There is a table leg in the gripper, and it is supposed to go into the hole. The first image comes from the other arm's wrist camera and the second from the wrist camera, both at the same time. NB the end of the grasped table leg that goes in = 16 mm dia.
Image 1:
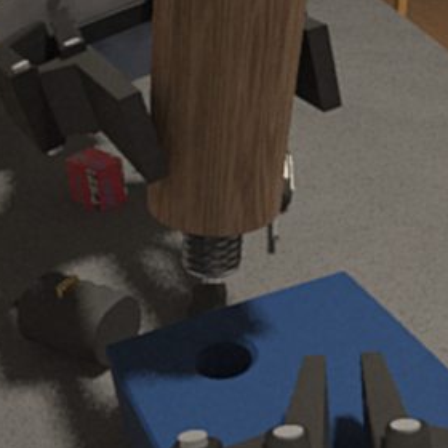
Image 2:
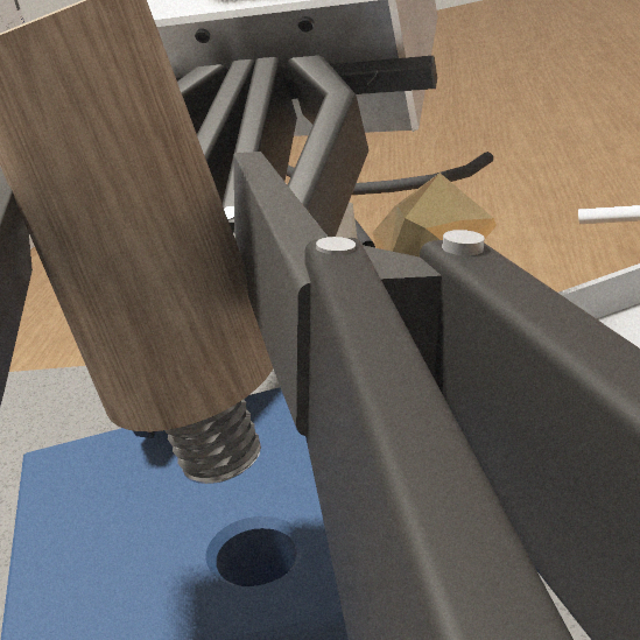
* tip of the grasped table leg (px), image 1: [211, 263]
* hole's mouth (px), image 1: [222, 355]
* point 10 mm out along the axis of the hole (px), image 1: [219, 327]
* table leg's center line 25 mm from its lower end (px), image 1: [215, 176]
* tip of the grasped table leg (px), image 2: [222, 458]
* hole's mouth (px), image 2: [254, 549]
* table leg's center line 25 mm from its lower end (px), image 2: [175, 342]
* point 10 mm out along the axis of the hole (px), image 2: [243, 509]
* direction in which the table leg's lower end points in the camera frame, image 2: [0.36, 0.90, 0.25]
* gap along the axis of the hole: 26.5 mm
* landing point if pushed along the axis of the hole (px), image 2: [253, 572]
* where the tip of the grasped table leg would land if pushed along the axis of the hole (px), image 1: [218, 342]

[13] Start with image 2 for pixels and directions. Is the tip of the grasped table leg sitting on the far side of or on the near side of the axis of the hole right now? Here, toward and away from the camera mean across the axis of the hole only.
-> near side

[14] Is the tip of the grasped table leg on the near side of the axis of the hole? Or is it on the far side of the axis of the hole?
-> near side

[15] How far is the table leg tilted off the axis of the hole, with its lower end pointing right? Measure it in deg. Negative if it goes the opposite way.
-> 6

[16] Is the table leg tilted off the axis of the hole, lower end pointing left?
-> no

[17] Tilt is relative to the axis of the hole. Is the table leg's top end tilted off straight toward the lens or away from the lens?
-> Away from the lens, 3 degrees.

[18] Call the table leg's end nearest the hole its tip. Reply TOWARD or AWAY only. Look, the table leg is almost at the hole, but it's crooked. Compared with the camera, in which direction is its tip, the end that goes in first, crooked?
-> TOWARD

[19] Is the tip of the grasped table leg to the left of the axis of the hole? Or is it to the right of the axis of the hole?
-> left
